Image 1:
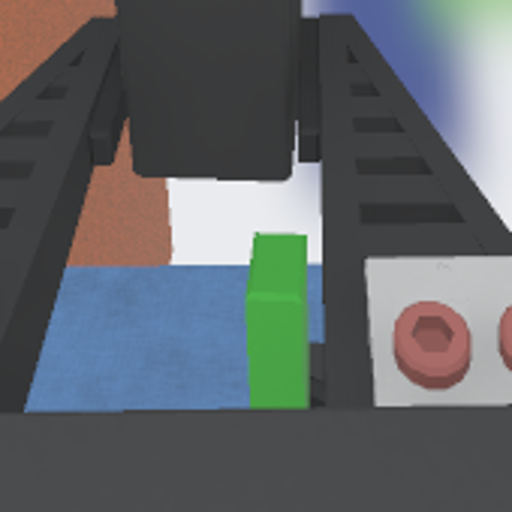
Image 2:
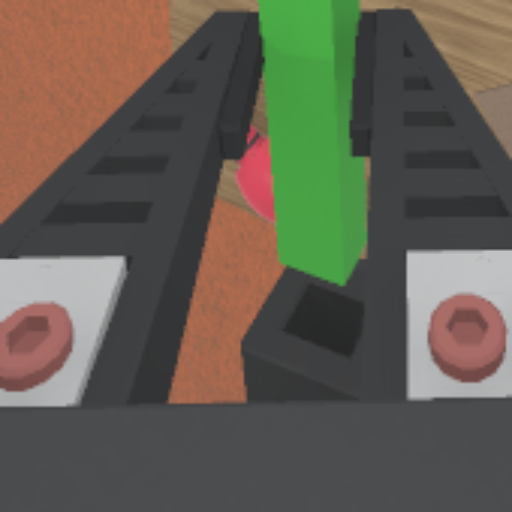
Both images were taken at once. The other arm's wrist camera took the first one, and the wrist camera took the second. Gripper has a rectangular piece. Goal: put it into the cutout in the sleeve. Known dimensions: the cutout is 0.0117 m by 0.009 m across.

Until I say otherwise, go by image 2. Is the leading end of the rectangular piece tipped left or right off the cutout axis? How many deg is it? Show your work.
Leading end at (323, 255)
30 mm back along its center line: (314, 85)
If it were straight, that would be at (314, 85)
The difference has a component of 0.1 px left
At about 7.68 px/mm, that's 0.1 / 7.68 = 0.0 mm
Its tail end leans asin(0.0 / 30) = 0° that way
Answer: 0°

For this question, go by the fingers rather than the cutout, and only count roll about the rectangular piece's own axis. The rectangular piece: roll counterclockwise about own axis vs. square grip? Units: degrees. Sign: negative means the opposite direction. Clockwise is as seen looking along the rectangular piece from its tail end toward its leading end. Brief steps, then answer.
Across its leading end, its midline runs from (296, 245) to (351, 265)
Square in the fingers, that would run from (292, 256) to (354, 255)
So it's rolled about 23° clockwise
Answer: -23

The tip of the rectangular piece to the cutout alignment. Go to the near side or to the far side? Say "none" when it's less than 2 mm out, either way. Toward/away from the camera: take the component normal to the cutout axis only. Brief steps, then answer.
Image 2: leading end at (323, 255), cutout at (328, 315)
Image 1: leading end at (277, 262), cutout at (224, 114)
Let g be the gap along the axis, d the offset away from image 2's camera, and s the offset to the right in image 2
s ≈ -0.3 mm
In image 2 it looks 7.3 mm out along the axis: 0.61 g + 0.79 d = 7.3
In image 1 it looks 19.6 mm out along the axis: 0.74 g - 0.45 d + 0.51 s = 19.6
Solving: g = 22.0 mm, d = -7.7 mm
Answer: Far side

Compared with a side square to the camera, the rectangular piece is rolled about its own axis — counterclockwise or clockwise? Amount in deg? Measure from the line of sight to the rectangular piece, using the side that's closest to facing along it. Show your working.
Across its leading end, its midline runs from (296, 245) to (351, 265)
Square to the camera, that would run from (292, 259) to (354, 251)
So it's rolled about 30° clockwise
Answer: 30° clockwise
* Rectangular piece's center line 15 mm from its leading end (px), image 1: (279, 337)
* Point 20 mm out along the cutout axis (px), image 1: (231, 226)
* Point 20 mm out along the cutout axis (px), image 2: (323, 221)
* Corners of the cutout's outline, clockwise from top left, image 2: (309, 280), (373, 303), (349, 354), (282, 327)
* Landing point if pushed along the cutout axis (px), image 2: (329, 363)
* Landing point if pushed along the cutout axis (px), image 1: (273, 137)
